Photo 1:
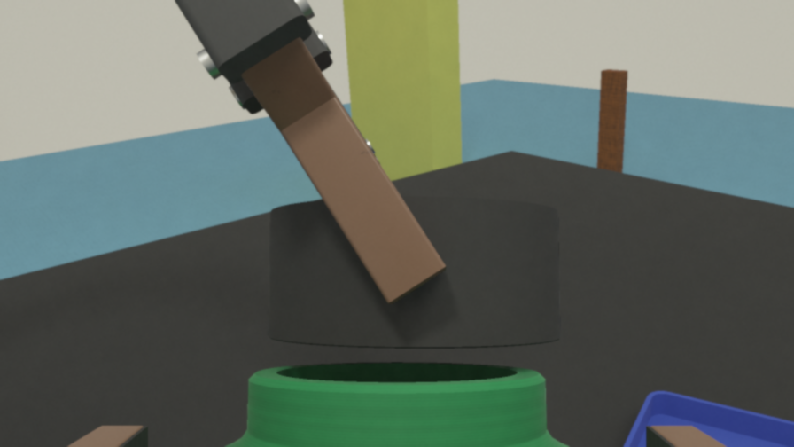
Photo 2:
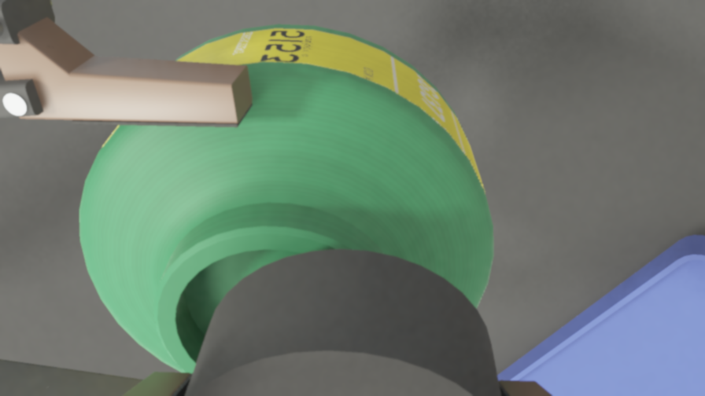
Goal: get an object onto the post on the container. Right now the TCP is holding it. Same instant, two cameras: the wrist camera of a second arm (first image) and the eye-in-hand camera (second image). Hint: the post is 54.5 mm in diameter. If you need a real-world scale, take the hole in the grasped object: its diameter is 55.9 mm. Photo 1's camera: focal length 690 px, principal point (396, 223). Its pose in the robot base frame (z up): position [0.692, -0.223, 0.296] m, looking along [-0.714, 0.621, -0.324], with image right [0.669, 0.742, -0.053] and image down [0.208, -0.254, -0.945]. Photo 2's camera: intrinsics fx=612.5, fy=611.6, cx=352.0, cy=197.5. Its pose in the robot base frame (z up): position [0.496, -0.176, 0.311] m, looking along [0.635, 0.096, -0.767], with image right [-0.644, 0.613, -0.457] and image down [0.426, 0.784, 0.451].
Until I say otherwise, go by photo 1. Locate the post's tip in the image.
(397, 371)

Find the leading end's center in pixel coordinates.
(413, 335)

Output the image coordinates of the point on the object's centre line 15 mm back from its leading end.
(413, 264)

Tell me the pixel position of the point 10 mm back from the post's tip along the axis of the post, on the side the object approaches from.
(397, 317)

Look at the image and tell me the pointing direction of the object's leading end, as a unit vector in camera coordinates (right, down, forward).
[0.00, 1.00, -0.09]

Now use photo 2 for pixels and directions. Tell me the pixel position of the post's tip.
(277, 330)

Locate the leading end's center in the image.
(348, 360)

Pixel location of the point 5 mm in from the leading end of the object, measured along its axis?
(346, 379)

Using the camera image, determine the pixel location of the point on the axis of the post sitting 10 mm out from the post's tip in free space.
(271, 365)

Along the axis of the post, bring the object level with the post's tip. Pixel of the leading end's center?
(348, 339)

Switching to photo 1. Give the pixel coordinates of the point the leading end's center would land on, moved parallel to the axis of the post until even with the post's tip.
(413, 365)

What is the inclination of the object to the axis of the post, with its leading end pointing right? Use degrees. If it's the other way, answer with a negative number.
0

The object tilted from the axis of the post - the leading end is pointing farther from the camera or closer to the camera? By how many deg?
2° farther

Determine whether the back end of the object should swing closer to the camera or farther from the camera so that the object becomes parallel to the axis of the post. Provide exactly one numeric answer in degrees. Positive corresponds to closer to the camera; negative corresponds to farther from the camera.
-2

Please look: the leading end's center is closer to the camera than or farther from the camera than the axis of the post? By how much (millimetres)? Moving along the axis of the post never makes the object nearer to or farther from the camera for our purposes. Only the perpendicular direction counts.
15.6 mm farther

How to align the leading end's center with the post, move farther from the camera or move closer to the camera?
Closer

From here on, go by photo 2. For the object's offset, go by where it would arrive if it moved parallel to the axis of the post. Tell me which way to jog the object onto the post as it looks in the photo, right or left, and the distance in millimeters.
Left, 15.9 millimeters

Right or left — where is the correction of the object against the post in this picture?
Left
